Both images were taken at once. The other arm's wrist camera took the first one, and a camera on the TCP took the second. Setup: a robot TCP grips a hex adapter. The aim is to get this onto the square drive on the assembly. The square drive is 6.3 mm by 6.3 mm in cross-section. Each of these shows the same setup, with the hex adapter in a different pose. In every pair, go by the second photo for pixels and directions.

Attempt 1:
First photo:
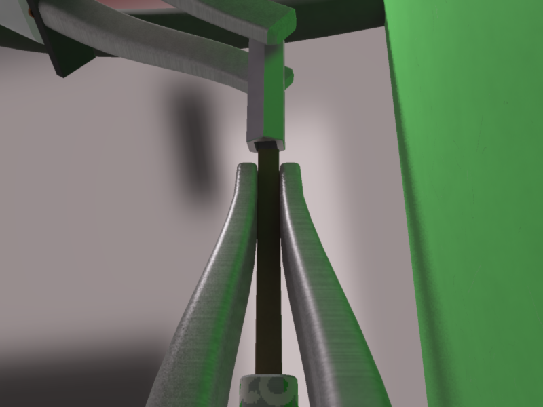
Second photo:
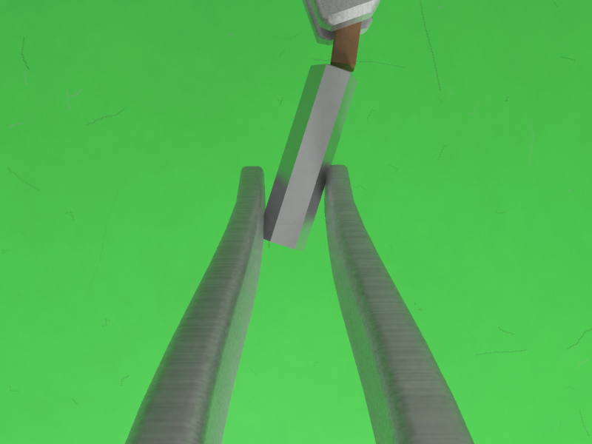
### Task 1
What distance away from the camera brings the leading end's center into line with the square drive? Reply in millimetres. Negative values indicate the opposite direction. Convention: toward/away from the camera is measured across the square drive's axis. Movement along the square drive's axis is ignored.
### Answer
0.9
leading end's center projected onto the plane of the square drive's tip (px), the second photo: (335, 65)
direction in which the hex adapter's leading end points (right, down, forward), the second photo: [0.30, -0.95, 0.00]
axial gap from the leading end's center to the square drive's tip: 2.0 mm

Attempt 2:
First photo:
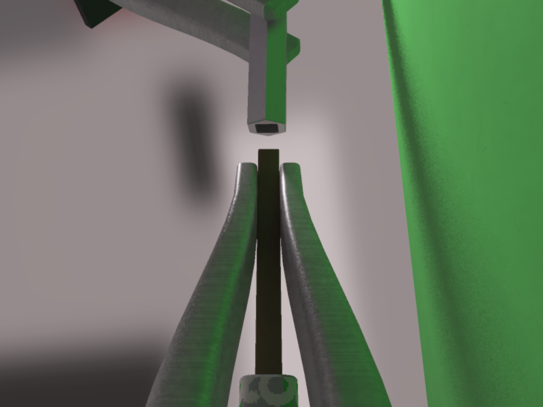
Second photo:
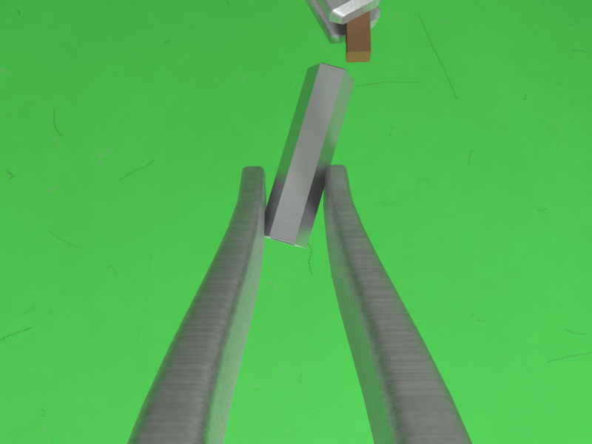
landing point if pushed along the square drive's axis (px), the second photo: (331, 57)
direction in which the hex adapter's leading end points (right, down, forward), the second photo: [0.28, -0.96, 0.10]
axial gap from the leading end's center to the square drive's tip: 4.6 mm

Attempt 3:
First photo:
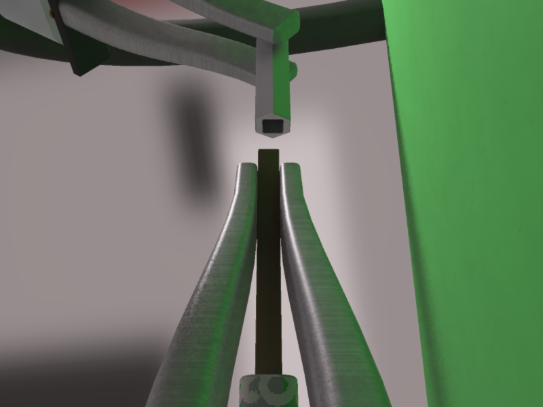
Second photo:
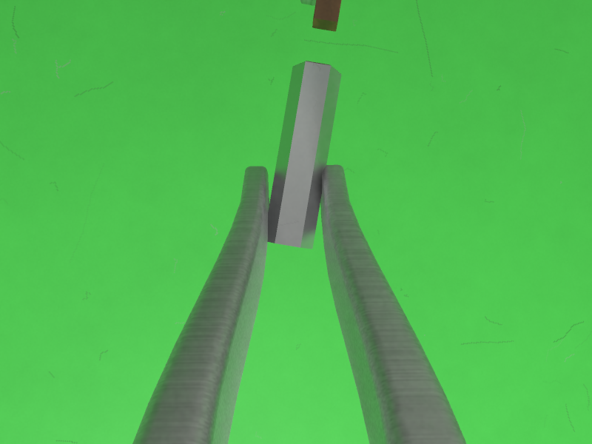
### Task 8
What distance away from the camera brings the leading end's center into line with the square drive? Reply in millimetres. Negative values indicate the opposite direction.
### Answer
-1.3
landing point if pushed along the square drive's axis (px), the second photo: (324, 27)
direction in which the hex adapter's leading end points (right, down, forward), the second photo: [0.17, -0.99, 0.03]
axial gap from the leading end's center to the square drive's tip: 11.3 mm
